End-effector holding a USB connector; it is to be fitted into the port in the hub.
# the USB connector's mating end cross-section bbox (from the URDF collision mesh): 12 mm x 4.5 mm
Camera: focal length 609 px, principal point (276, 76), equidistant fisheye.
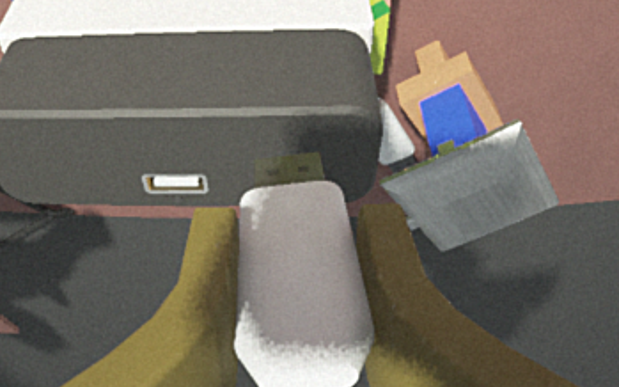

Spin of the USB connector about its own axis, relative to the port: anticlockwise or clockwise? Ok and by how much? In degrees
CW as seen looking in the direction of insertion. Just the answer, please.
5° anticlockwise

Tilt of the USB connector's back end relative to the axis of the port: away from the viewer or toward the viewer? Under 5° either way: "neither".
toward

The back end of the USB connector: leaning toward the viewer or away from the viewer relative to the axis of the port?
toward

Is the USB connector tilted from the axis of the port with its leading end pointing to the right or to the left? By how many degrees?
1° right

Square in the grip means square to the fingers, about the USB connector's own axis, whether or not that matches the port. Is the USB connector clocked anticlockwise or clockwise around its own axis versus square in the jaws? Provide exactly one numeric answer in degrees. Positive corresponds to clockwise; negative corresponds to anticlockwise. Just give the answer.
-6

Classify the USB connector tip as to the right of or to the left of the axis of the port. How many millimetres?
22.1 mm right

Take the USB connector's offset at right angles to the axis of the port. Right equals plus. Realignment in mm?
-22.1 mm

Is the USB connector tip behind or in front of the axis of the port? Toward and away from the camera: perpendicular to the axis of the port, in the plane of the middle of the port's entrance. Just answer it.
in front

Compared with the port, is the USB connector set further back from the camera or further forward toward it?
Further forward

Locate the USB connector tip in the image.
(288, 165)

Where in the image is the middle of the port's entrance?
(175, 184)

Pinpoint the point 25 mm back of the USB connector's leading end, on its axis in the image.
(296, 249)

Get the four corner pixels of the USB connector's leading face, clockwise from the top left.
(253, 158), (320, 150), (322, 172), (256, 180)

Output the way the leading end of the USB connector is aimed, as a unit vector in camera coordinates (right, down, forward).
[-0.03, -0.35, 0.93]

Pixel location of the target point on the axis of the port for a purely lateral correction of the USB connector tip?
(169, 227)

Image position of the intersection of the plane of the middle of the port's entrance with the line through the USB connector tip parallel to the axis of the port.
(286, 120)
